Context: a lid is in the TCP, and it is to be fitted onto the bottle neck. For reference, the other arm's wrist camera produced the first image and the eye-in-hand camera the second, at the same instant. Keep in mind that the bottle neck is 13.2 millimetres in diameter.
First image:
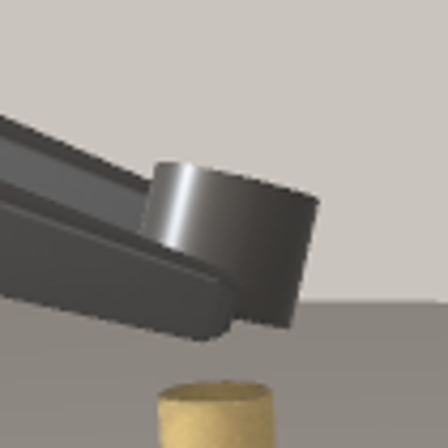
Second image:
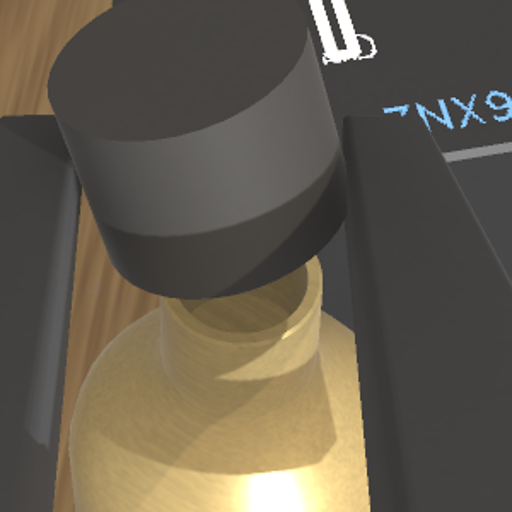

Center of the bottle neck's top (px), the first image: (215, 392)
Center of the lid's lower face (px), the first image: (208, 310)
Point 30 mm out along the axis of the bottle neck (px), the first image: (202, 131)
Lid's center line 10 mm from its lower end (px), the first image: (227, 225)
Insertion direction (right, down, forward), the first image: [0.05, 1.00, 0.05]
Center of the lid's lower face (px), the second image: (228, 214)
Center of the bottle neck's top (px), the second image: (240, 277)
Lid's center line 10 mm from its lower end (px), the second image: (194, 112)
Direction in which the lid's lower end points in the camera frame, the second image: [0.25, 0.76, 0.60]
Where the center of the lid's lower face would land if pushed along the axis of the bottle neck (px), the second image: (227, 283)
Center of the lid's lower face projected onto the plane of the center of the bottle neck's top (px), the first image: (211, 390)

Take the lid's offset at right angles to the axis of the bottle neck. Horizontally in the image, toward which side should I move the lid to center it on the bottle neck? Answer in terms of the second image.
The right.

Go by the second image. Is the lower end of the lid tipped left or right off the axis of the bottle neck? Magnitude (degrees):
15 degrees right

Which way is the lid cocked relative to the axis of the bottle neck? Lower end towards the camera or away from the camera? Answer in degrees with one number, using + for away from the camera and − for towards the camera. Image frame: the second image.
-13

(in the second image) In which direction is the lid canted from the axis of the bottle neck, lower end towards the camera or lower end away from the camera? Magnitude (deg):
13 degrees towards

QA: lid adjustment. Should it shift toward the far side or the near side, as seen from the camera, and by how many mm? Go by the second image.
Far side, 0.7 mm

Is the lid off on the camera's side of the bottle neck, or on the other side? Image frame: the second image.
the camera's side

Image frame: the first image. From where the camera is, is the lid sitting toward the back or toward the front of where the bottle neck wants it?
back

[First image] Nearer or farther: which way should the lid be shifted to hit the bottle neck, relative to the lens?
Nearer
